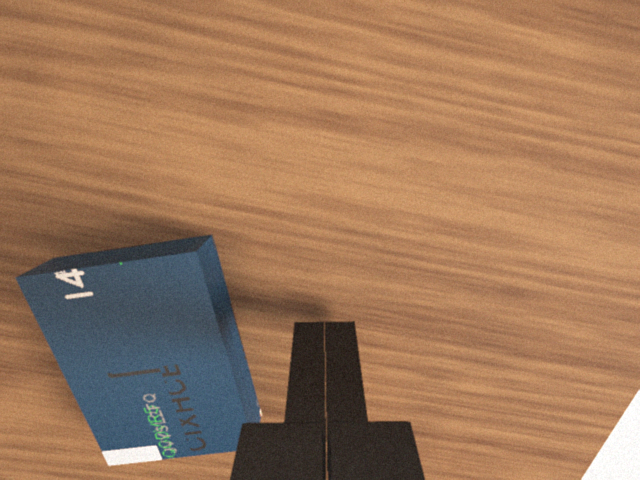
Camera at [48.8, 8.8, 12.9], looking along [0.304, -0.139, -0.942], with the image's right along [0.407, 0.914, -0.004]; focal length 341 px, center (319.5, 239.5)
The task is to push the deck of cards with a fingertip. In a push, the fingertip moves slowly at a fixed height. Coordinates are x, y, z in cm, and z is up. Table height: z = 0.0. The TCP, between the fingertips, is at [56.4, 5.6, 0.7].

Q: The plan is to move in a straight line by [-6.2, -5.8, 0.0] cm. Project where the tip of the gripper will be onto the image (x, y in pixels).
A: [123, 255]

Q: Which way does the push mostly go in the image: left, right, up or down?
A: left

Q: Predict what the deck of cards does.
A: It slides, and turns counterclockwise by about 40° (seen from above).
